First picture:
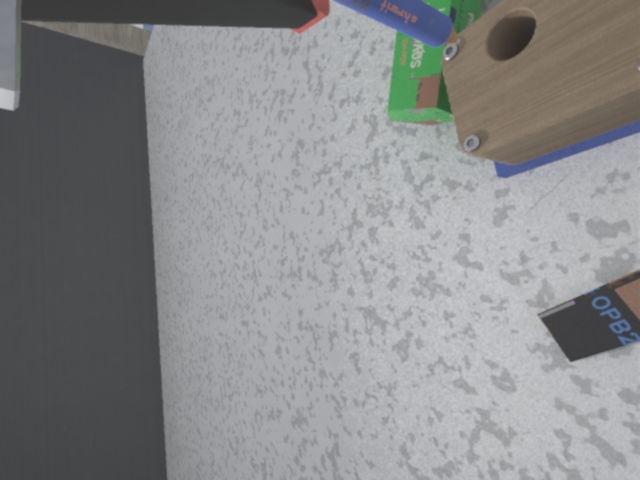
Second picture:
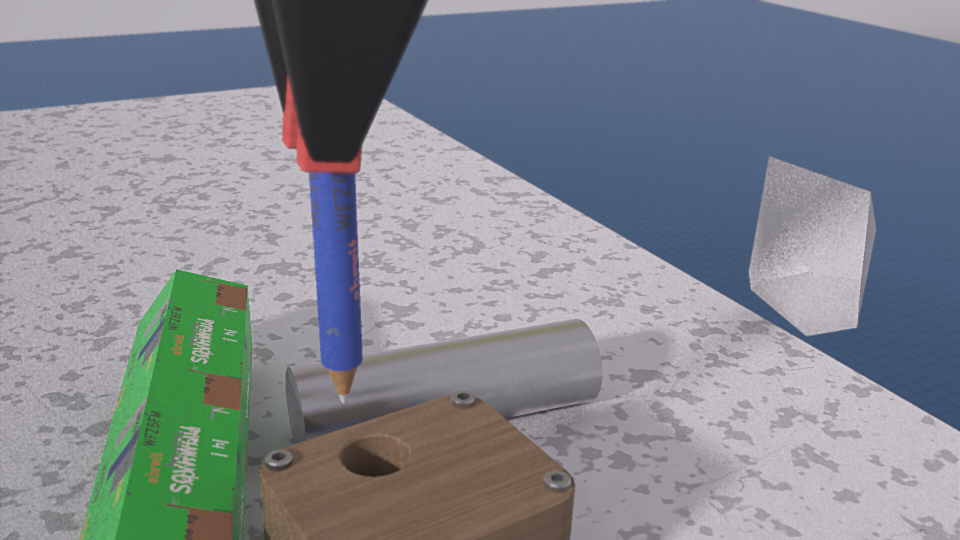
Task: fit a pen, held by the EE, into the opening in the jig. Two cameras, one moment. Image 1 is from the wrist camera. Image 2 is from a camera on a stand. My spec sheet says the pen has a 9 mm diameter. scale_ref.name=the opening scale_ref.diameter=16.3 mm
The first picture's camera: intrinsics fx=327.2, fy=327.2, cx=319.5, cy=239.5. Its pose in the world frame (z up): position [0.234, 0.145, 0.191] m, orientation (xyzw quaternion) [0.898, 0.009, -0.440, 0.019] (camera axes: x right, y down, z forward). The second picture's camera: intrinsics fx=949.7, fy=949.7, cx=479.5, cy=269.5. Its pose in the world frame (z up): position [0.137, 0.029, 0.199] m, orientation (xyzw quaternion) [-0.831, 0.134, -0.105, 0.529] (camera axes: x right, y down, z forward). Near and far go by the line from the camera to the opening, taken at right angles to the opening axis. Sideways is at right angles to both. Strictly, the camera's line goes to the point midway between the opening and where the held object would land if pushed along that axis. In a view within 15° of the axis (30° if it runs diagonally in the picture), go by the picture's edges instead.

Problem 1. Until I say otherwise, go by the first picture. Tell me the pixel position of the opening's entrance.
(509, 35)
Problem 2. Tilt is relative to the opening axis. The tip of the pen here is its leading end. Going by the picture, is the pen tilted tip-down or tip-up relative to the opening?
tip-up
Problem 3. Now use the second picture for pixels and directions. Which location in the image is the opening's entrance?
(375, 454)
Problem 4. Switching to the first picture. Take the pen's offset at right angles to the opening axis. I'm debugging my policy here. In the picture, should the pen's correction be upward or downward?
Upward
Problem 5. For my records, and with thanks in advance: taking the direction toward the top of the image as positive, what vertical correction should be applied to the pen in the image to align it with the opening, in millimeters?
+9.6 mm
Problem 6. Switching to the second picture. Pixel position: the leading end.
(344, 402)
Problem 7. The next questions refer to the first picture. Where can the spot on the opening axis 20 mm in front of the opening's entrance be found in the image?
(482, 12)
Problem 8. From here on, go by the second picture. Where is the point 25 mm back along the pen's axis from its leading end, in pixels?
(339, 304)
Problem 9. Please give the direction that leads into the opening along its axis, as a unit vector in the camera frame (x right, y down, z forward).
[-0.03, 0.91, 0.42]
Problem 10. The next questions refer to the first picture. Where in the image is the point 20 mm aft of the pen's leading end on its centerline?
(422, 22)
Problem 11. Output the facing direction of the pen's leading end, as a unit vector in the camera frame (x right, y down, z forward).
[0.81, -0.07, 0.59]
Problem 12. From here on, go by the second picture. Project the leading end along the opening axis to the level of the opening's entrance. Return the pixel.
(346, 473)
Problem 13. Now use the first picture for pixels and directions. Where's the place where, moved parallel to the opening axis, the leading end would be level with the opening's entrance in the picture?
(486, 59)
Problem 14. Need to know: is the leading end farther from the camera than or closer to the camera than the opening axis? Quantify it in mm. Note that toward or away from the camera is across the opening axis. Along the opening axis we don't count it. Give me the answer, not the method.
1.4 mm farther
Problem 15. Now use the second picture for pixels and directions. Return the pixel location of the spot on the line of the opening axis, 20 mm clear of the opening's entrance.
(374, 382)
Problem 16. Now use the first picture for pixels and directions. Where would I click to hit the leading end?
(458, 41)
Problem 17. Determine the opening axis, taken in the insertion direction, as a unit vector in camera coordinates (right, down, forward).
[0.79, -0.03, 0.61]
